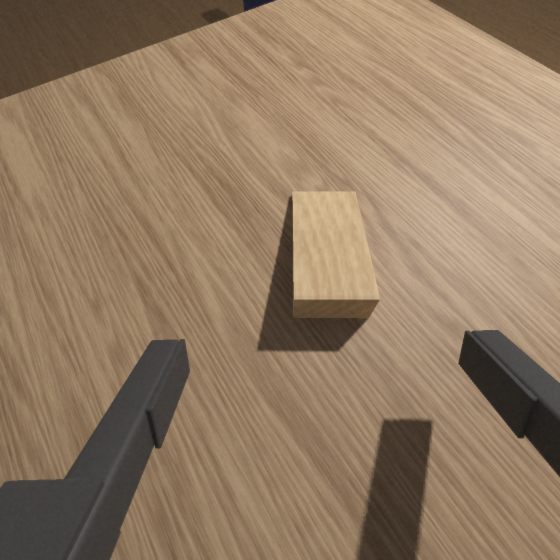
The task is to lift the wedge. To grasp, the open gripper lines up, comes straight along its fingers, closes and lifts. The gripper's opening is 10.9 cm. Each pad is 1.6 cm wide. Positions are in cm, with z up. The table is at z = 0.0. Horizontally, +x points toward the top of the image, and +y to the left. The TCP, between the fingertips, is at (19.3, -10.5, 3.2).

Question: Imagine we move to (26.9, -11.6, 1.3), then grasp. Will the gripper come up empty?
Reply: No.
